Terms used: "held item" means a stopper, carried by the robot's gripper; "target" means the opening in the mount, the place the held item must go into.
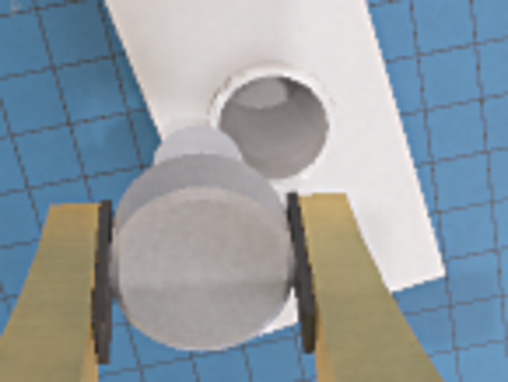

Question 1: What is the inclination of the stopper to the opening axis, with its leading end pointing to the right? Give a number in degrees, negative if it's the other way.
0

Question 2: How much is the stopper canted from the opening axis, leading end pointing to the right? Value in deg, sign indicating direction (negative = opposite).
0

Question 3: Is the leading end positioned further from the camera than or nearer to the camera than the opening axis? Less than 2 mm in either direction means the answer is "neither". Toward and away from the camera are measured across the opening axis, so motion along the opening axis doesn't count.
neither

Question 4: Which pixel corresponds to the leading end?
[198, 166]

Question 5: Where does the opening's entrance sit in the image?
[273, 129]

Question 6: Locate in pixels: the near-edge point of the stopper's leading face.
[192, 125]

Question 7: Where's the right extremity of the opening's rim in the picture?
[328, 122]

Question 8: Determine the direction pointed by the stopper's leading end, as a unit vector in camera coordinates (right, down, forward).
[-0.10, -0.48, 0.87]

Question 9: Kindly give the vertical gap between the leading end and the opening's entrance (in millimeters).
8.2

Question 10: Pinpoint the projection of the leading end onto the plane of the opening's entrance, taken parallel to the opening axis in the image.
[197, 142]
